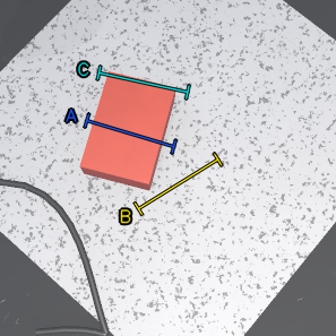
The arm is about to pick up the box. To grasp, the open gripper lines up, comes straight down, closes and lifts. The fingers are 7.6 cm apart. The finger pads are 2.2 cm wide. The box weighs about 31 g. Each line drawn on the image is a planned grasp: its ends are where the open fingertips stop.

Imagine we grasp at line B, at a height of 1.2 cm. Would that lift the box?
No
